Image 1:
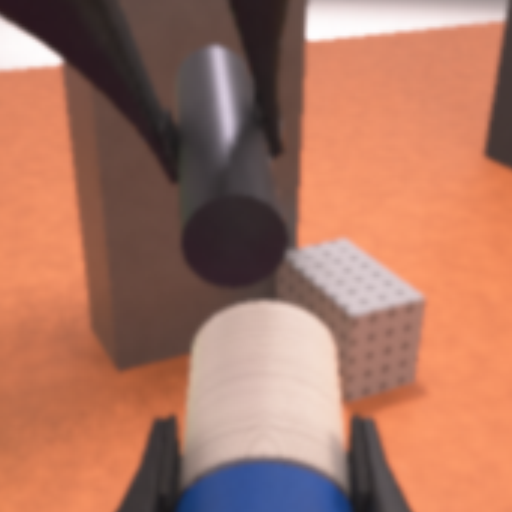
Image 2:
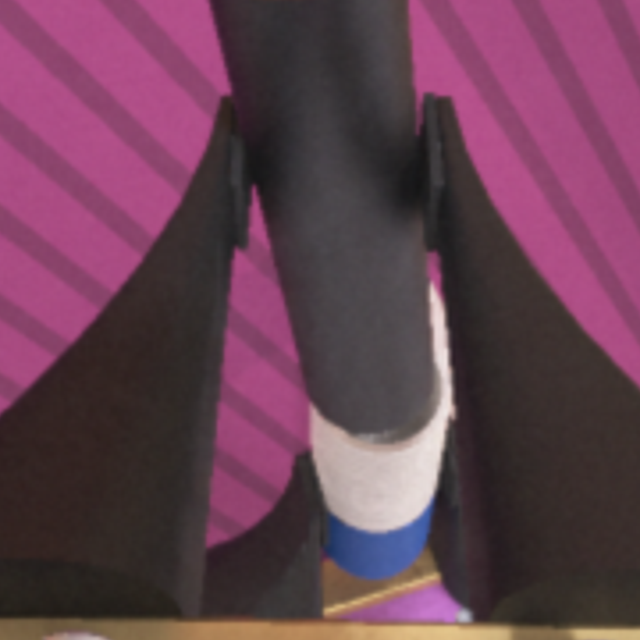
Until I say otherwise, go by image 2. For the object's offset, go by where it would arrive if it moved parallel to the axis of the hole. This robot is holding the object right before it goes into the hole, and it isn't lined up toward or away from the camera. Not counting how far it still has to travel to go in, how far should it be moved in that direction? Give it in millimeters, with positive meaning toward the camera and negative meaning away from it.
-9.7 mm
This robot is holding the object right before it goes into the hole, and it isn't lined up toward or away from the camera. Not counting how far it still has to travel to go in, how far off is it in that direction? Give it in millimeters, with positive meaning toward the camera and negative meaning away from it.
+9.7 mm
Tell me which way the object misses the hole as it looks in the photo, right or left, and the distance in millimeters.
Left, 1.8 millimeters
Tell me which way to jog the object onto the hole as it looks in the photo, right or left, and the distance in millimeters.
Right, 1.8 millimeters
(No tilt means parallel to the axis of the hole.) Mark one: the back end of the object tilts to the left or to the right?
left
